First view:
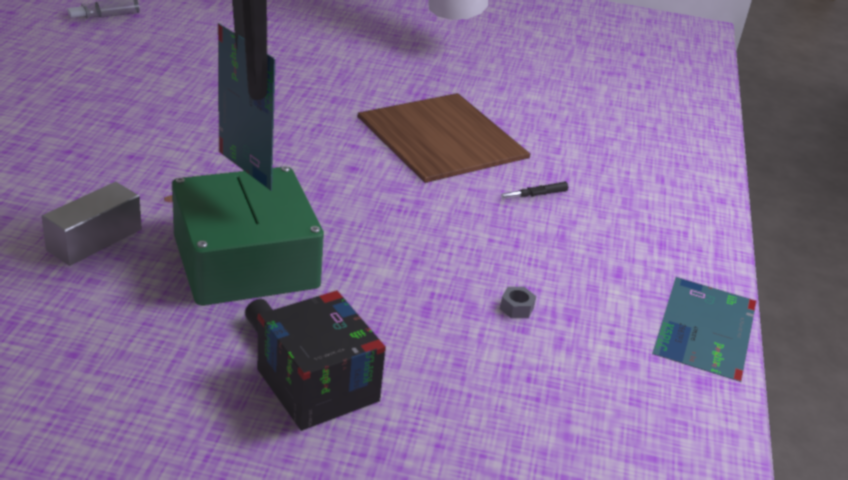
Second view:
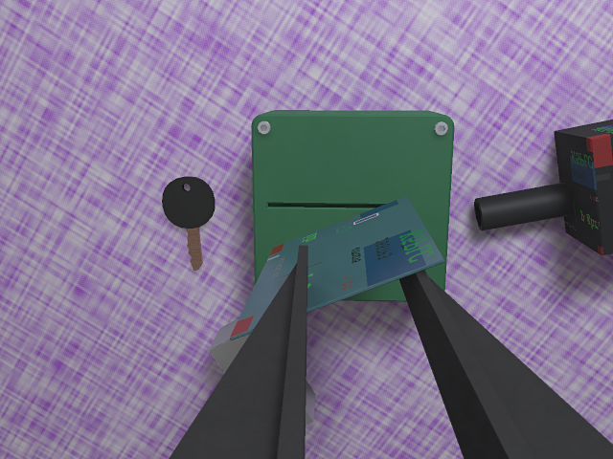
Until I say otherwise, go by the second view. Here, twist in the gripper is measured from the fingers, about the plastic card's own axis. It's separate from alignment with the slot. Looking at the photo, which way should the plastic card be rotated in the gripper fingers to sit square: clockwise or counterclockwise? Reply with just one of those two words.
clockwise
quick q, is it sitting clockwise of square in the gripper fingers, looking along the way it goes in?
no
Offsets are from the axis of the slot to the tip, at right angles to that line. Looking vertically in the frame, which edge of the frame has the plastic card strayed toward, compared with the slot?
The bottom edge
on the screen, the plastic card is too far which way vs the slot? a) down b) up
a
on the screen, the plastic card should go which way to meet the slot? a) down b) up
b
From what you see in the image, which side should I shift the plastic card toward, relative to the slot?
The left
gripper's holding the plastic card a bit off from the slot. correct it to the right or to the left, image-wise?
to the left
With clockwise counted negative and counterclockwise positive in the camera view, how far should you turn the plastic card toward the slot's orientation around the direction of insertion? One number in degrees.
-22°
